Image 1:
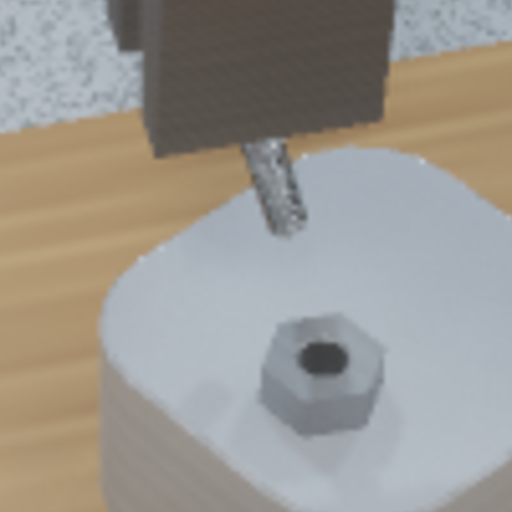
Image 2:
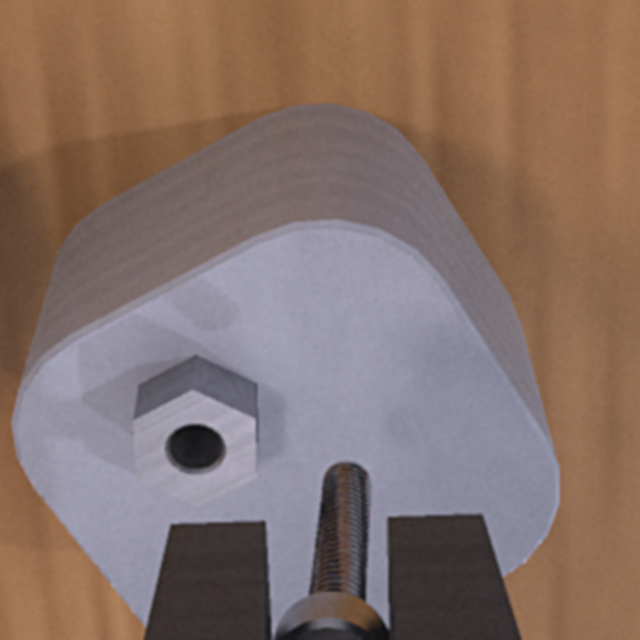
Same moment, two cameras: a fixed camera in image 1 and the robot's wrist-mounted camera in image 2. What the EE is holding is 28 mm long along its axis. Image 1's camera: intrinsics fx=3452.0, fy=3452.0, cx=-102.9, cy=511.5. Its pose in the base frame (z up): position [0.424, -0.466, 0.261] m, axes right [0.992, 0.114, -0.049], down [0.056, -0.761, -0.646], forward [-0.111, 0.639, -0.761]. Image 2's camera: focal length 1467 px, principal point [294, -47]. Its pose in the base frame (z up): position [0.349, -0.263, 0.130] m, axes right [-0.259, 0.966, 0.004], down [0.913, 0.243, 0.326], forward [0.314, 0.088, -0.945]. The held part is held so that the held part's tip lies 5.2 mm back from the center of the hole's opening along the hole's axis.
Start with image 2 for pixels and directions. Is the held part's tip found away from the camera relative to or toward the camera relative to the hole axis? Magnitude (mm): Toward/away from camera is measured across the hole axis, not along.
Toward, 1.0 mm

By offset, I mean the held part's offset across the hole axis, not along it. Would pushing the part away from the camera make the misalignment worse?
No

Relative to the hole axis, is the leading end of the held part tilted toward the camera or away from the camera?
Away

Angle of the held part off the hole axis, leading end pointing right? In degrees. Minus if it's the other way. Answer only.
5

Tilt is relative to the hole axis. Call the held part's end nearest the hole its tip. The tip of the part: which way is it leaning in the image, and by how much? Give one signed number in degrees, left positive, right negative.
-5°

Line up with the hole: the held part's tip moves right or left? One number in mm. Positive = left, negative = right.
12.4

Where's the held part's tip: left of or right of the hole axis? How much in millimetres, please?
Right, 12.4 mm
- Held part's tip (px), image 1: [287, 222]
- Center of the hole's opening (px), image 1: [323, 356]
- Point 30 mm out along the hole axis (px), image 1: [339, 116]
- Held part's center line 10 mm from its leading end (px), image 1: [266, 156]
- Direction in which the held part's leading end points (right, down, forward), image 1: [0.28, 0.53, 0.80]
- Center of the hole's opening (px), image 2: [195, 449]
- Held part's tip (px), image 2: [347, 483]
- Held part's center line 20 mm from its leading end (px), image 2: [335, 615]
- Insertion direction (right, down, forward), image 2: [0.00, -0.33, 0.95]
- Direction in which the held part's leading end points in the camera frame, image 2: [0.07, -0.08, 0.99]
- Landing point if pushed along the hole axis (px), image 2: [344, 441]
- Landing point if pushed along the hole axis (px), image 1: [285, 262]
